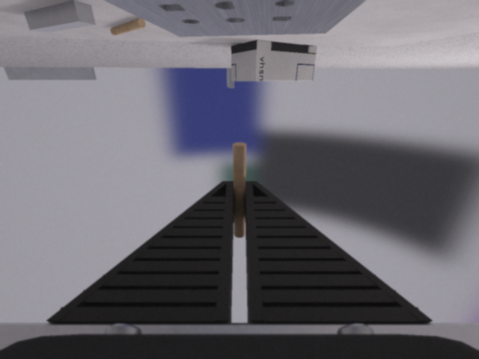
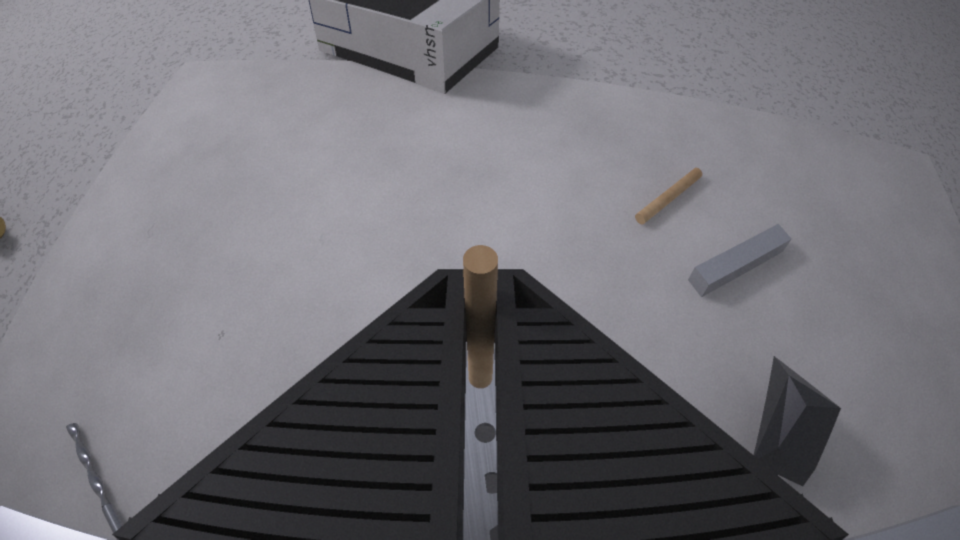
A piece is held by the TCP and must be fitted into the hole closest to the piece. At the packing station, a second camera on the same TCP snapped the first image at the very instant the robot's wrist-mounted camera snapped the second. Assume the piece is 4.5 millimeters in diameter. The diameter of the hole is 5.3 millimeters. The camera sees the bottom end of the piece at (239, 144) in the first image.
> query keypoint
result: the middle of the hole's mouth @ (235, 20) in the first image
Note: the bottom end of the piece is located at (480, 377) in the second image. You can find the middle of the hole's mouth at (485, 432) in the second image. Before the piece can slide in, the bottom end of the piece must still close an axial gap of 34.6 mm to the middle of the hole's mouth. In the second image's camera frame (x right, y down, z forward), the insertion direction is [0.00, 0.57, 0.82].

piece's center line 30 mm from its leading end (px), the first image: (239, 217)
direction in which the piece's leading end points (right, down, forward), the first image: [0.00, -0.91, -0.42]
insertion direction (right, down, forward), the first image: [0.00, -0.91, -0.42]
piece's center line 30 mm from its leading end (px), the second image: (480, 293)
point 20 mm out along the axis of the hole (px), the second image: (486, 404)
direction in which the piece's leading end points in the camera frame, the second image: [0.00, 0.57, 0.82]
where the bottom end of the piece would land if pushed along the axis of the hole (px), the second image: (480, 432)
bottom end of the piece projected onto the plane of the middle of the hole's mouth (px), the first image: (239, 20)
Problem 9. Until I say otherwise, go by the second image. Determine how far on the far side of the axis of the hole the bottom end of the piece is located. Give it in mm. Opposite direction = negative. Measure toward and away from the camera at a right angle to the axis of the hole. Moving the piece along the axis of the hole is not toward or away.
0.1
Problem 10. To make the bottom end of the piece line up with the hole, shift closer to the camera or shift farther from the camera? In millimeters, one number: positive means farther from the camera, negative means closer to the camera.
-0.1
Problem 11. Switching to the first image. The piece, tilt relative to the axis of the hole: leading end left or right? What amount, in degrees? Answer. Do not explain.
0 degrees
